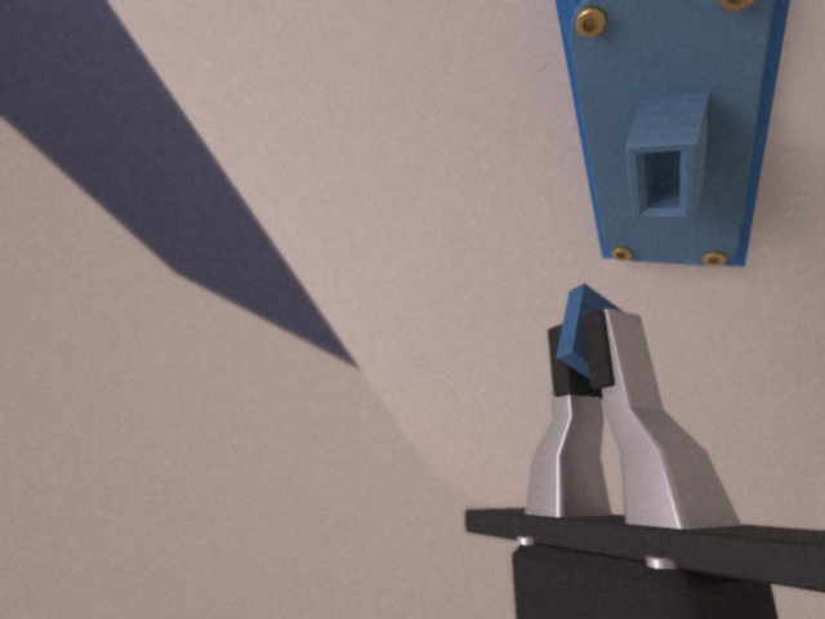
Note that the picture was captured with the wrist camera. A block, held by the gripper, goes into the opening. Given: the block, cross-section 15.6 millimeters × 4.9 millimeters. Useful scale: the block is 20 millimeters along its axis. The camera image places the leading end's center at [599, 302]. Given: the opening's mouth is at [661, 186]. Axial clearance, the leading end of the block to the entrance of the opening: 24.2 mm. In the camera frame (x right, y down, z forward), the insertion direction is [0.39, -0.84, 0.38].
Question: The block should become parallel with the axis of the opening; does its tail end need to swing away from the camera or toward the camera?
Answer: away
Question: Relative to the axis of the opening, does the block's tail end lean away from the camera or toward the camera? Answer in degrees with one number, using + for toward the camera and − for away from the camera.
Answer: +7
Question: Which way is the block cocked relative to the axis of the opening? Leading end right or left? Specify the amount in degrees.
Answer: 5° left
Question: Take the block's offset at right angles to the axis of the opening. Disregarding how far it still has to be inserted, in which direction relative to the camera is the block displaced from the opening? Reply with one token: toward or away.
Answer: away
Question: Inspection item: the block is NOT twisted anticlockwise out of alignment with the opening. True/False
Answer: False
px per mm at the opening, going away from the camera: 3.2
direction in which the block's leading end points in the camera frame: [0.33, -0.79, 0.51]
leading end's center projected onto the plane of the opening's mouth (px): [621, 227]
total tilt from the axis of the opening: 9°
